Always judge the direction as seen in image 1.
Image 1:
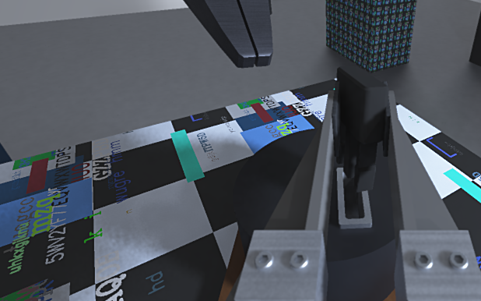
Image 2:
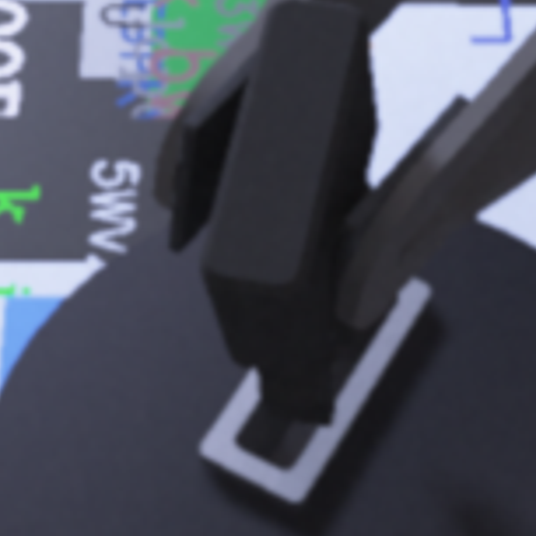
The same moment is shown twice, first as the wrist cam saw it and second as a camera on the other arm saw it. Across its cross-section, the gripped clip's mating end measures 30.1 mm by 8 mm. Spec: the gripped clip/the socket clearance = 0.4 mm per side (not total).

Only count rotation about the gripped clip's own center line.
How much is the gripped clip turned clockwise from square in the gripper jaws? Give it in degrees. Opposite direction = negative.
-22
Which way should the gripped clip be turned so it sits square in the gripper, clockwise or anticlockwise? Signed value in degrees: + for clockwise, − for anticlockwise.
22
